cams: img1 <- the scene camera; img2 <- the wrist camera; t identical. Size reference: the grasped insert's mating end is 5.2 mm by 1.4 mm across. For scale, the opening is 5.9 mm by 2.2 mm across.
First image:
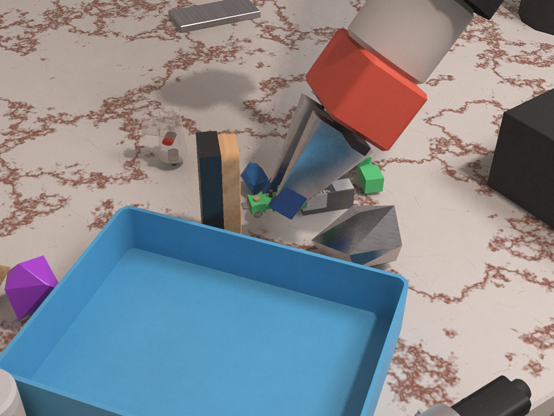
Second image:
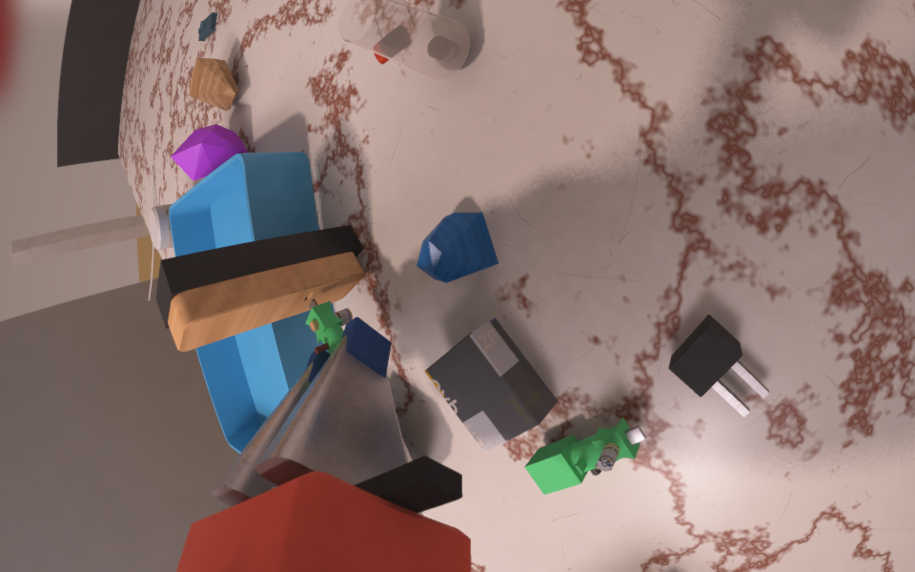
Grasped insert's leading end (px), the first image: (242, 206)
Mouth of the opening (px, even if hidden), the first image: (238, 206)
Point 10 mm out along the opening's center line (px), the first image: (253, 205)
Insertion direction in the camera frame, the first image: [-0.99, 0.09, -0.13]
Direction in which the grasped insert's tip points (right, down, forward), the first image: [-0.96, 0.18, -0.23]
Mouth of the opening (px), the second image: (308, 296)
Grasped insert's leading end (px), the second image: (311, 302)
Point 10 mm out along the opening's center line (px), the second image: (320, 319)
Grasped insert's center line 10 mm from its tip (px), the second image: (324, 323)
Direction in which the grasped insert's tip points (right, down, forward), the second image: [-0.60, -0.77, 0.22]
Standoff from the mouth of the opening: 3 mm
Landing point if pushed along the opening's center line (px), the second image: (308, 296)
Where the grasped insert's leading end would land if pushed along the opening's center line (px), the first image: (238, 206)
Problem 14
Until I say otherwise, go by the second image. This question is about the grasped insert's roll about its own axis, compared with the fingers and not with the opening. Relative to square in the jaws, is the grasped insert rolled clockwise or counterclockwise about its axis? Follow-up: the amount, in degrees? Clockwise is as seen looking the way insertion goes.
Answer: Hard to tell from this view: probably between 10 degrees counterclockwise and 40 degrees counterclockwise. I'd look again from closer, or from another side.
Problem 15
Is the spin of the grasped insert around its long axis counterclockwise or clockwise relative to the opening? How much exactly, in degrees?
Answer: Hard to tell from this view: probably between 7 degrees clockwise and 23 degrees counterclockwise. A closer look or another angle would help.
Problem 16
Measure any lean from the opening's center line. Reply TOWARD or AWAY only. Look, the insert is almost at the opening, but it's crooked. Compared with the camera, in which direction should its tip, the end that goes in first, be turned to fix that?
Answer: TOWARD
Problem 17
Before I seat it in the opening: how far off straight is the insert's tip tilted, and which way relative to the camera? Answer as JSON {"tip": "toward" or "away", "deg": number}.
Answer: {"tip": "away", "deg": 7}
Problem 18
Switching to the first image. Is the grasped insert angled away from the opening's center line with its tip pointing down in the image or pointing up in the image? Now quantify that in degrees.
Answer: 5 degrees down
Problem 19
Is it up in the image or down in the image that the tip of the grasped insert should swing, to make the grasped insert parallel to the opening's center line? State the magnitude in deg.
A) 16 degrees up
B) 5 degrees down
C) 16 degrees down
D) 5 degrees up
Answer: D
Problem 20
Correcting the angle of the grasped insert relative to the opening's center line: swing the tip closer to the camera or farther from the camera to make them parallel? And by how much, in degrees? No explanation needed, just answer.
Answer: 6 degrees farther
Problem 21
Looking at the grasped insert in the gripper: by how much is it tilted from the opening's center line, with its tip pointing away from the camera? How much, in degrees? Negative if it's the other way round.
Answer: -6
